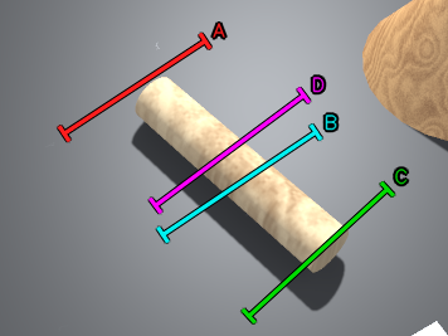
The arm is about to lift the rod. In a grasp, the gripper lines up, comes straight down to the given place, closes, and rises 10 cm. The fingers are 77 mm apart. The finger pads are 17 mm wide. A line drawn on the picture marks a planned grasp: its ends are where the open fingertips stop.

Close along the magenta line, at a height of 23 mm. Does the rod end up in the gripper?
No.
